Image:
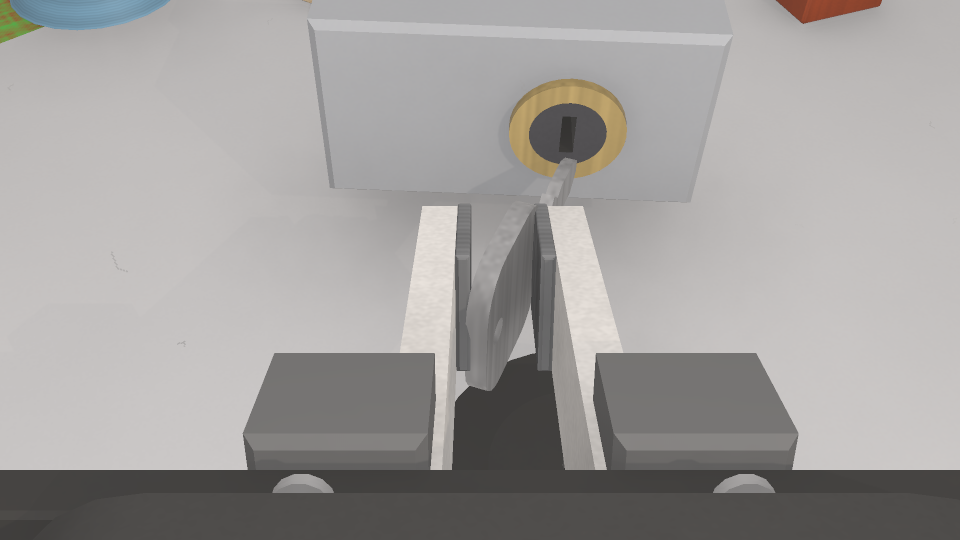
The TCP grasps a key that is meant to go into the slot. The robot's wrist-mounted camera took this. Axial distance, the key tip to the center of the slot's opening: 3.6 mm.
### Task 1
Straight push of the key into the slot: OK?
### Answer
Not yet. Swing the key's rear end 17° to the right and 8° away from the viewer, pivoting on its tip. Move the key 3.7 mm toward the viewer. Then slide it straight in.
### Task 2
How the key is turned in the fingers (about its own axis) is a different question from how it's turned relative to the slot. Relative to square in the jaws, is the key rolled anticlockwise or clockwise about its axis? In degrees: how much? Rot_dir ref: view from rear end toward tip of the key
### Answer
clockwise, 1°
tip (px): (570, 164)
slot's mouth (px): (567, 134)
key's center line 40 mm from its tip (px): (495, 313)
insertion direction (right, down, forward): [0.04, -0.73, 0.68]
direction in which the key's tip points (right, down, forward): [0.34, -0.62, 0.71]
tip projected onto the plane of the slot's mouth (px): (569, 150)
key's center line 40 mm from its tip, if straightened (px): (578, 344)
